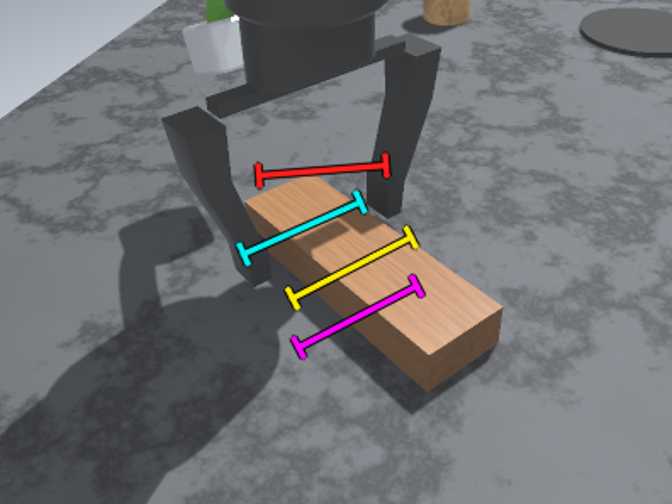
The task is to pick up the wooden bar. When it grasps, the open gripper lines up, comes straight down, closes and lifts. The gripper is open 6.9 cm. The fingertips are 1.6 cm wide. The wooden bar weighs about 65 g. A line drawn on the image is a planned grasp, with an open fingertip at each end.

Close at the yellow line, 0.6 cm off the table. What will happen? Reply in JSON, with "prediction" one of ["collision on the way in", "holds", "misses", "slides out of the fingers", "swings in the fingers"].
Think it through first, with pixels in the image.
Open fingertips: (292, 298) and (410, 237)
Way in: clear.
The fingers overlap it by 1.5 cm from their tips.
Width at the pads: 4.0 cm
Once gripped, the pads press on it head-on.
Weight: about 65 g
Center of mass: (360, 266), 0.6 cm horizontally from the middle of where it's gripped
The pads can hold that.
Answer: {"prediction": "holds"}
